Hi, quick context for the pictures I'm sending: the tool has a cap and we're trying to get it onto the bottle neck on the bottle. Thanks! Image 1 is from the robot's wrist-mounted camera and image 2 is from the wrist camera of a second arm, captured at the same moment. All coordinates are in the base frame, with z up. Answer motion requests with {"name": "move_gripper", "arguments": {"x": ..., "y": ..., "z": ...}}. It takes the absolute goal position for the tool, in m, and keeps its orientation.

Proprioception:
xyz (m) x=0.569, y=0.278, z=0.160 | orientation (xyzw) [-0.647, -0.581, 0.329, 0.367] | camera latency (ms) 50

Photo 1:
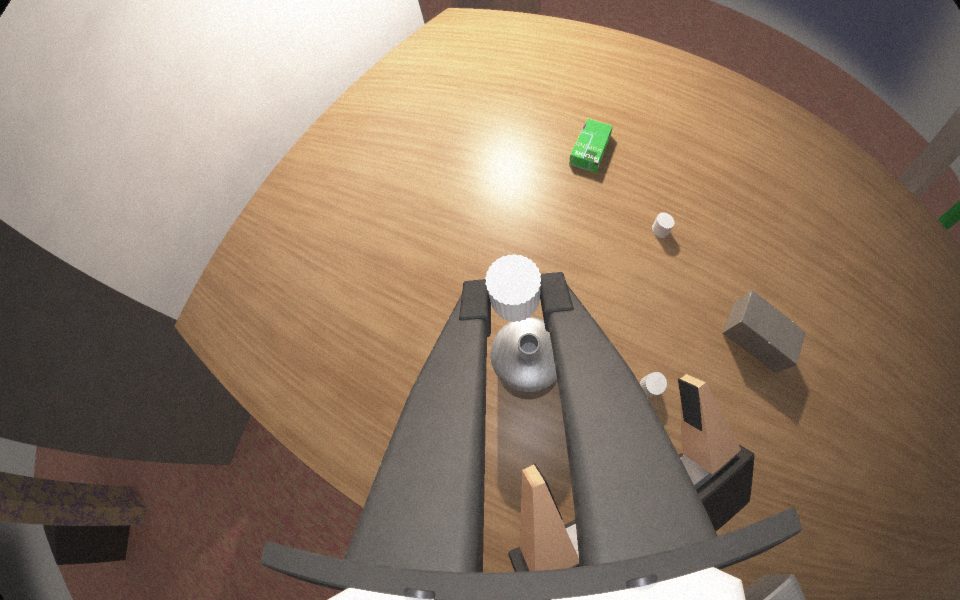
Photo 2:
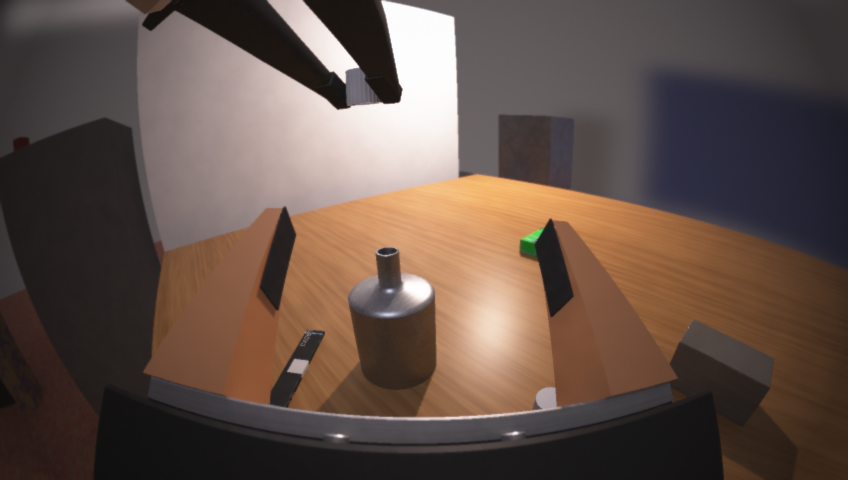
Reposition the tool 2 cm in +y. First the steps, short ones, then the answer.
Now at x=0.569, y=0.278, z=0.160
Move by x=0.000, y=0.020, z=0.000
x: 0.569 + 0.000 = 0.569
y: 0.278 + 0.020 = 0.298
z: 0.160 + 0.000 = 0.160
Final answer: {"name": "move_gripper", "arguments": {"x": 0.569, "y": 0.298, "z": 0.160}}

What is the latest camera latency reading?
50 ms
